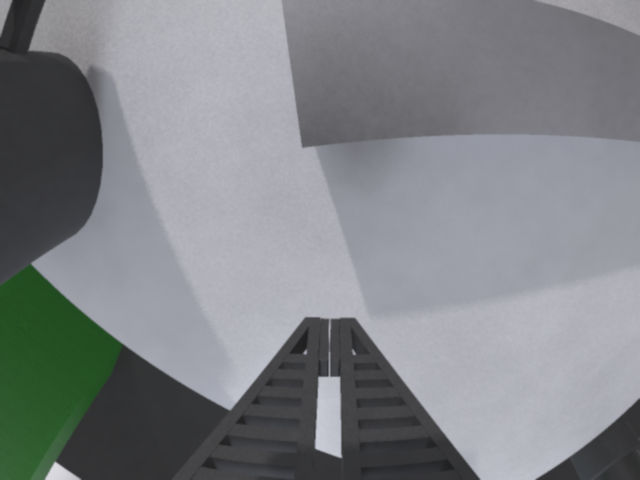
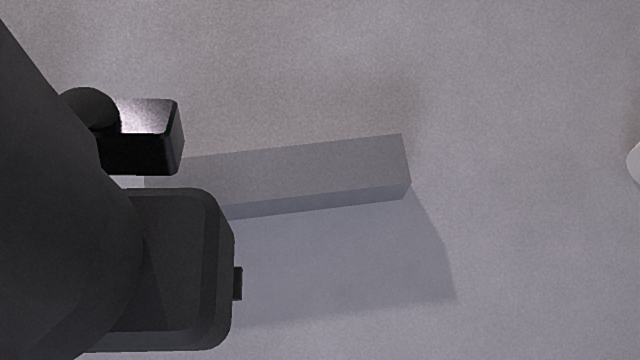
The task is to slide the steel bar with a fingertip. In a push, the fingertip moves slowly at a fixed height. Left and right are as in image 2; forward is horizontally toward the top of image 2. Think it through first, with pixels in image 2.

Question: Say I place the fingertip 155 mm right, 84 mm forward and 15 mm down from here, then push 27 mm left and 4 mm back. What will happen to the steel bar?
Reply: Center of mass: [279, 181]
Path: [434, 167] to [390, 172]
The line of the push goes through the center of mass.
That leaves almost no lever to turn it.
Answer: It slides along with almost no turn.
